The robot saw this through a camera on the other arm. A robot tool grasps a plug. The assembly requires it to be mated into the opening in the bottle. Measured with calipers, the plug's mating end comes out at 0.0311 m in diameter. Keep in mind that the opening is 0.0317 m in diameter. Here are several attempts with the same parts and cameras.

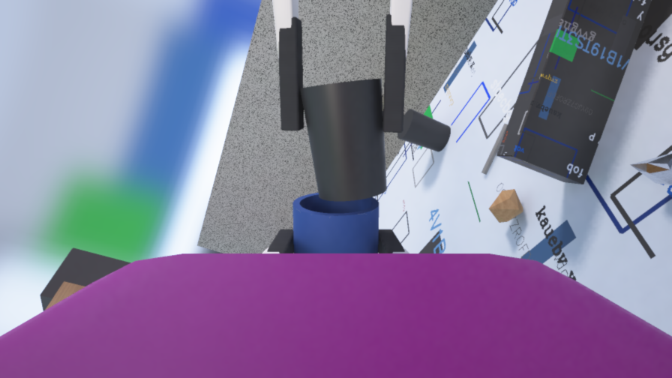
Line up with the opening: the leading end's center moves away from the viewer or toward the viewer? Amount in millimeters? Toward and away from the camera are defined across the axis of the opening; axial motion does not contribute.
1.4 mm away
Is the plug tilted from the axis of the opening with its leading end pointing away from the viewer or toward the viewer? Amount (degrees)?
1° toward
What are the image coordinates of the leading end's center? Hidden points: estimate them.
[352, 191]

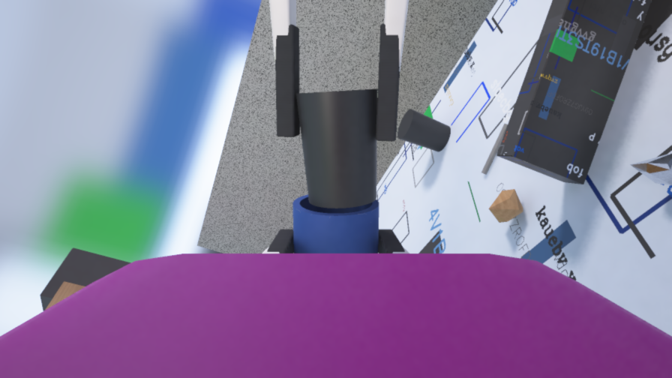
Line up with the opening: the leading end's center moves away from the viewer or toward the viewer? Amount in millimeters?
1.0 mm away
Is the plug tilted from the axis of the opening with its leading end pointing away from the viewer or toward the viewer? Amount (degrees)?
1° toward
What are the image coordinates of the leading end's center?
[342, 198]

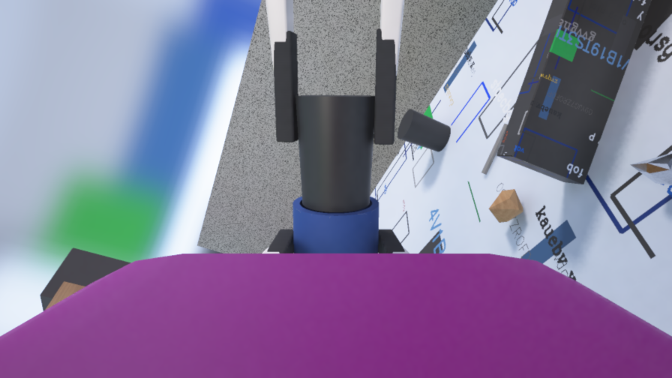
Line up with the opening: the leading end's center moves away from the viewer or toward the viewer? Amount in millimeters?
0.0 mm
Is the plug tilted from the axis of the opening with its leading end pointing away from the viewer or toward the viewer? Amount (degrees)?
0°
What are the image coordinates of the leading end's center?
[336, 202]

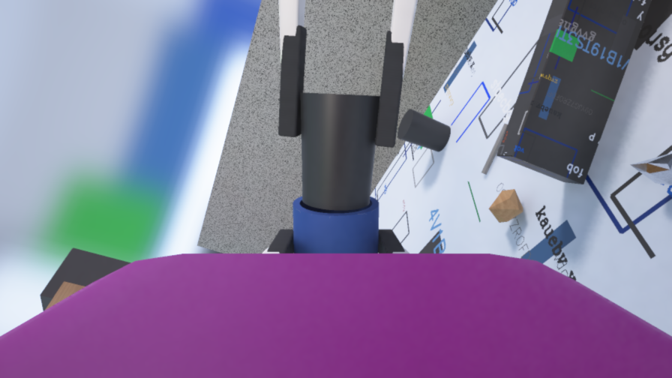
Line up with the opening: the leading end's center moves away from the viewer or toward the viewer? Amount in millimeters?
0.0 mm
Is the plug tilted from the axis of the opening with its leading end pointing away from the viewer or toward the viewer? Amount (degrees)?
1° toward
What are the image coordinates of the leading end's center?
[335, 200]
